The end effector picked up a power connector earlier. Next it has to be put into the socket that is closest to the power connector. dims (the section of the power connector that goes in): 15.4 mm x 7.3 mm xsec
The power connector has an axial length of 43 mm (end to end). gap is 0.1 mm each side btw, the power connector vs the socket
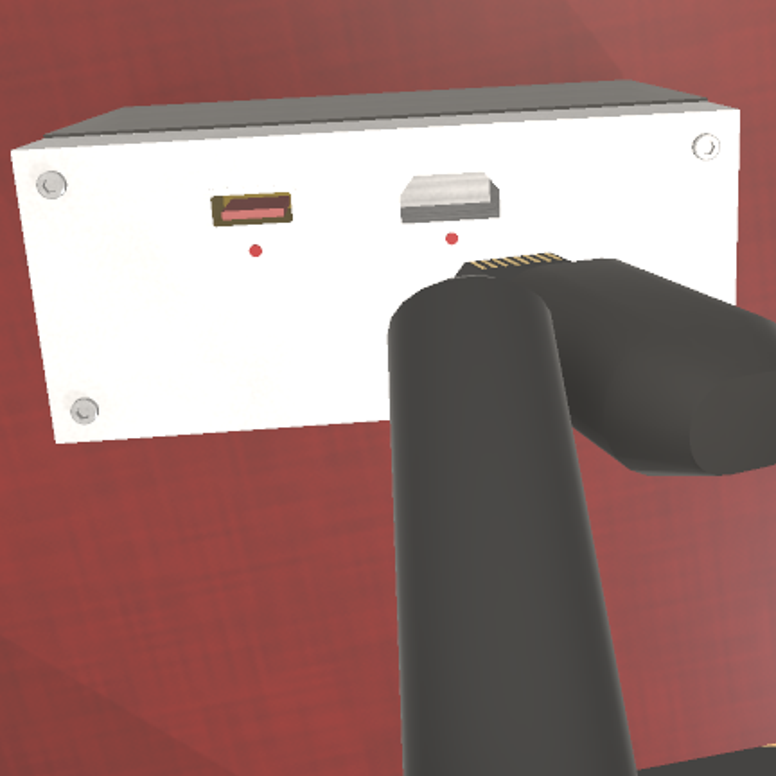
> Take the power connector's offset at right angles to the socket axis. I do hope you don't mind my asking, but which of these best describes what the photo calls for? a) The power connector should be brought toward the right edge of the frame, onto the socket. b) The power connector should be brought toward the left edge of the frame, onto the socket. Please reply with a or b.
b
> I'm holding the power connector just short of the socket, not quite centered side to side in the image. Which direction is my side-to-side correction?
Leftward.
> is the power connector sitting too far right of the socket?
yes
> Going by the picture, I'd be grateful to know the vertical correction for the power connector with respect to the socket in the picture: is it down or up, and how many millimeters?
Up, 2.7 mm
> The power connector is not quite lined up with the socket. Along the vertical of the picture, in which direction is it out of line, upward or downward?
Downward
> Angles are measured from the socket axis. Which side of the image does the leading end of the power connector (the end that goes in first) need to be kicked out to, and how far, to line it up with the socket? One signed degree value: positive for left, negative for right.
-18.1°
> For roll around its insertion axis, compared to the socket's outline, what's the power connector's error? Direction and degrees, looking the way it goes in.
Clockwise 1.7°
